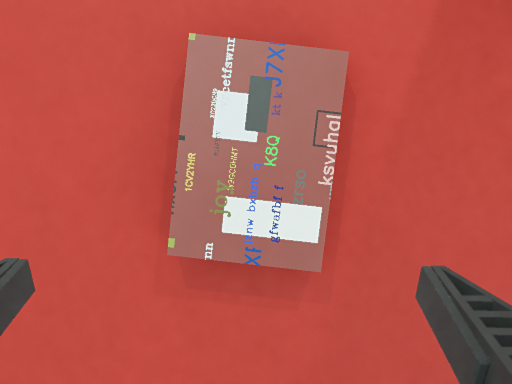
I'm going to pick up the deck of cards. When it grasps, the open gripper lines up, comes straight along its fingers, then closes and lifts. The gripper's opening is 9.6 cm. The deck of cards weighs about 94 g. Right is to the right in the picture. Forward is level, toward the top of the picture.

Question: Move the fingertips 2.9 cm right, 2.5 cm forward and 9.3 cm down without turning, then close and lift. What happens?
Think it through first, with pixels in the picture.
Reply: Open fingertips: (198, 167) and (407, 170)
Their height above the table: 0.3 cm
Way in: a finger hits the deck of cards at (182, 192).
Answer: A finger hits the deck of cards on the way in.

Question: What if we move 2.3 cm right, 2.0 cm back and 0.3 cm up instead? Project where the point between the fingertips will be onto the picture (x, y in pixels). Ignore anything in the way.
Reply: (317, 361)

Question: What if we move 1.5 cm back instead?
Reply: (225, 334)

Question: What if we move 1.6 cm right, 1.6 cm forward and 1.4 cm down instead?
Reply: (285, 207)

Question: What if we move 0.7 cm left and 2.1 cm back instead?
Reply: (199, 357)

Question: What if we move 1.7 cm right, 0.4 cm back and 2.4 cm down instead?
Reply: (287, 270)

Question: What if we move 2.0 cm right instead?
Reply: (304, 278)

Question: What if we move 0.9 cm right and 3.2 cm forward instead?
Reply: (262, 147)
